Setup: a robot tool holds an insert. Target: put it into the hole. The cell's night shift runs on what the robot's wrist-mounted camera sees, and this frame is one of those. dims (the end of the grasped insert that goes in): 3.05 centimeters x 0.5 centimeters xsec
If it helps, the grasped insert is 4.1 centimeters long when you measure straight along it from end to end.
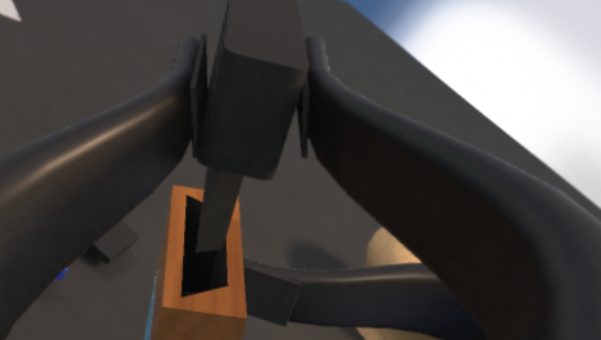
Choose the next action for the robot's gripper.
Swing the insert's back end 3° left, pivoting on its leading end. Roll it 4° counterclockwise, as seen from its back end. Shift the insert 1.6 mm to the far side. Then slide it straight in.

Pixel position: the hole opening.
(205, 243)

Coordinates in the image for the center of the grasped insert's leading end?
(212, 214)

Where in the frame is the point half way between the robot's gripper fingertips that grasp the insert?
(251, 65)

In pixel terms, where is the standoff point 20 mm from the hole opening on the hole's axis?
(223, 157)

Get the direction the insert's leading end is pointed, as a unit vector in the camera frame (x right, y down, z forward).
[-0.24, 0.91, 0.35]

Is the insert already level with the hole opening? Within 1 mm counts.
no

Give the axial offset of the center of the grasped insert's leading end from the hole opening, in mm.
7.9 mm

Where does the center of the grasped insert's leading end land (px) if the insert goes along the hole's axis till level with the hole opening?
(205, 248)

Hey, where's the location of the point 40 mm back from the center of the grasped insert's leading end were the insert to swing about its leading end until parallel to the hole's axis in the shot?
(252, 26)
